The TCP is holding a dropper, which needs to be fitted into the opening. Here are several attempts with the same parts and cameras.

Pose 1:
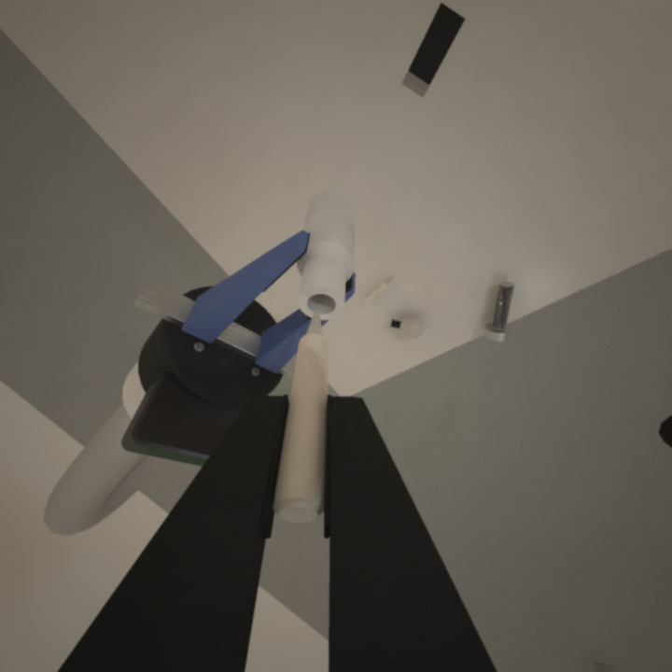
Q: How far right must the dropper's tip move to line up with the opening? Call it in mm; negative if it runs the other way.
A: 1.3

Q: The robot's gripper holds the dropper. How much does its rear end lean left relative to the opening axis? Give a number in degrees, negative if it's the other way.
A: -1

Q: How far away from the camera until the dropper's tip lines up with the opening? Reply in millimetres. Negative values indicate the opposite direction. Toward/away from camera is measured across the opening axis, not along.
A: 2.6

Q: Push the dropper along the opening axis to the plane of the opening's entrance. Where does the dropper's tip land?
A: (318, 299)

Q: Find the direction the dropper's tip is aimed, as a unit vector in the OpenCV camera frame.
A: [-0.01, -0.62, 0.79]

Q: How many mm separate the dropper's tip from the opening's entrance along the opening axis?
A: 5.9 mm

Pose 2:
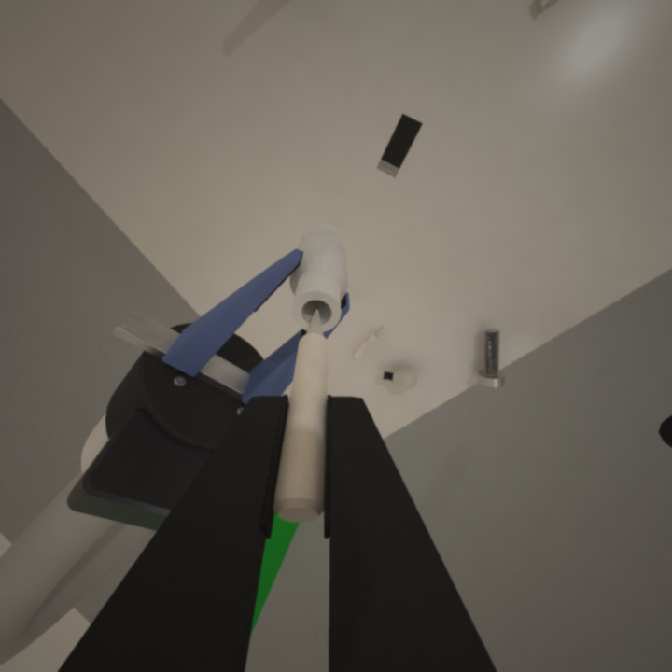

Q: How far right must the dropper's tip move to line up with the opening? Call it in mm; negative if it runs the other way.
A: -0.1

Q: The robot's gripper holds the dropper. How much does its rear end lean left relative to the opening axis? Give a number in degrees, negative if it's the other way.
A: 0

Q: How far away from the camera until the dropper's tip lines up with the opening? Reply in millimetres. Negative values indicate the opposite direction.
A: 1.0

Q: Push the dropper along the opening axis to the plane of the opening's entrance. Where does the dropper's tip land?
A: (316, 310)

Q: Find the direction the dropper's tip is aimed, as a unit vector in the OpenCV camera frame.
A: [-0.01, -0.62, 0.79]

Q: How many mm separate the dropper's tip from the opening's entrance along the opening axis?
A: 0.2 mm
